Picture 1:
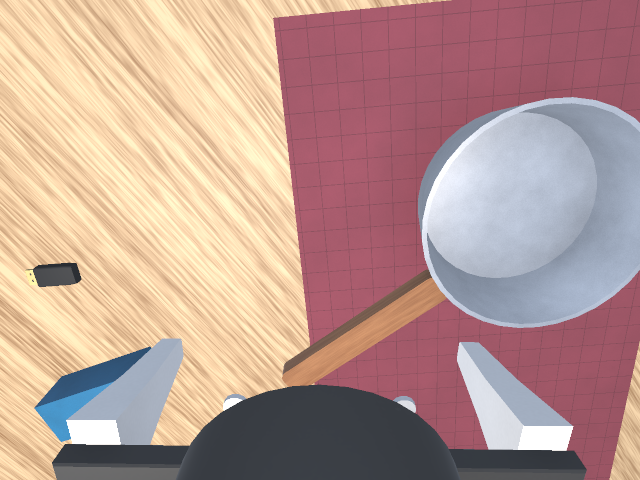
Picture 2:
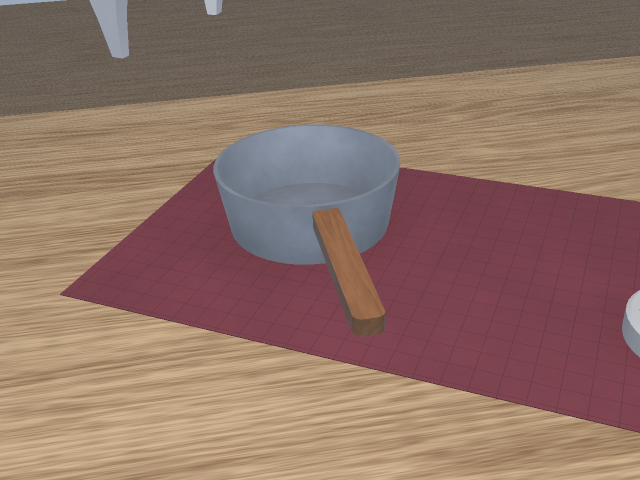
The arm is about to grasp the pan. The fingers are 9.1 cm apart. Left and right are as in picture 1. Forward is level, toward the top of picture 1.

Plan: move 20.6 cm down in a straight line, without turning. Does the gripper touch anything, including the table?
No
